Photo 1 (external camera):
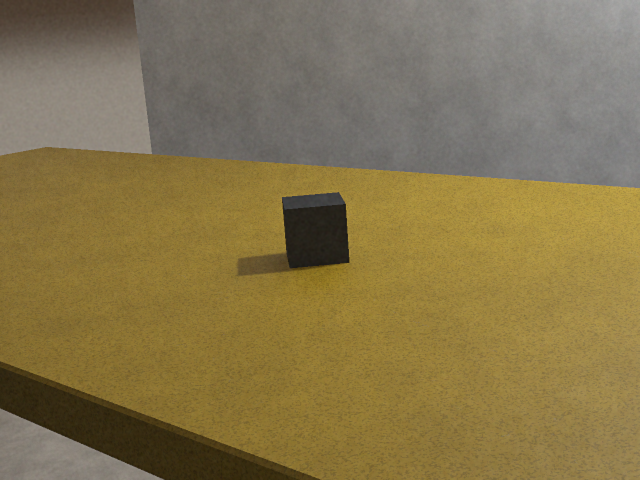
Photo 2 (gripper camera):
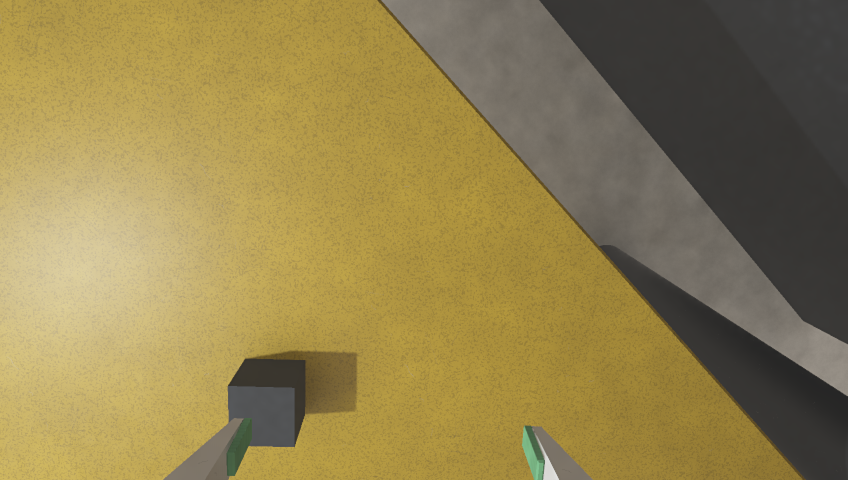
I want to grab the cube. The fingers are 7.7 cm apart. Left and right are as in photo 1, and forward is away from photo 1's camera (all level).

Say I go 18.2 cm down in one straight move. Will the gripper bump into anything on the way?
No.
